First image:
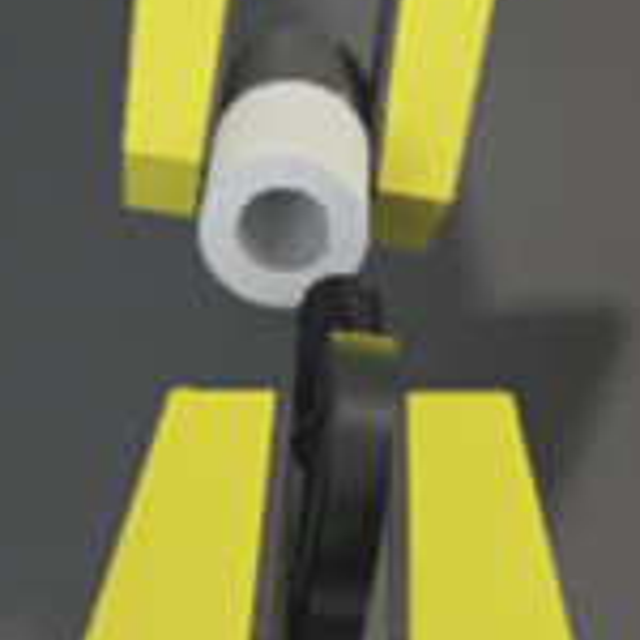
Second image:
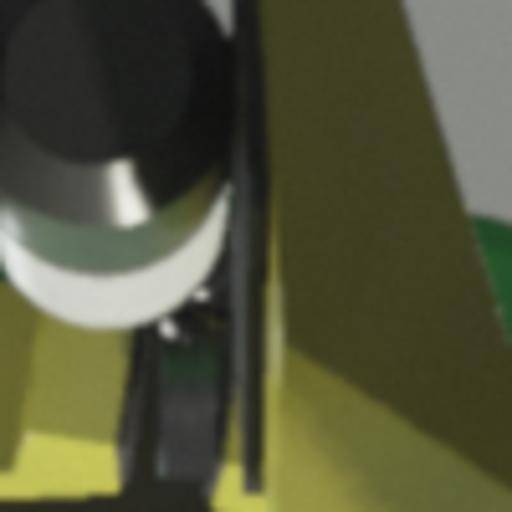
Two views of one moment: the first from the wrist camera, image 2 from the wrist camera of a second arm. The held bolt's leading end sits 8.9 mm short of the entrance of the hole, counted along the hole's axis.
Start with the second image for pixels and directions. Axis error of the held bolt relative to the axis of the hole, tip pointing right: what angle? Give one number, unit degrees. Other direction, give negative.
-1
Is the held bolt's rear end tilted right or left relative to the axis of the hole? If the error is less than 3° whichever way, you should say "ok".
ok
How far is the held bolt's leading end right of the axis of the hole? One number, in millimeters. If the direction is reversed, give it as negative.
4
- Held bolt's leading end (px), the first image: (340, 308)
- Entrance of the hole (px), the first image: (283, 231)
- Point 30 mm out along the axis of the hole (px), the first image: (258, 498)
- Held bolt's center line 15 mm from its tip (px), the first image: (338, 444)
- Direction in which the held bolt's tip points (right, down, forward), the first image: [-0.02, -0.46, 0.89]
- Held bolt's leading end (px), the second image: (188, 247)
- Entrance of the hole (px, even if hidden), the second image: (108, 209)
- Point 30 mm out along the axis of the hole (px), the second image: (117, 318)
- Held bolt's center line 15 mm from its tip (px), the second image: (187, 300)
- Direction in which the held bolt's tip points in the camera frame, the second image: [0.00, -0.36, -0.93]
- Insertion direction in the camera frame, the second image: [0.01, -0.35, -0.94]
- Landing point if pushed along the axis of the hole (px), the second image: (190, 209)
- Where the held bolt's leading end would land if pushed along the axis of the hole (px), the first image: (342, 240)
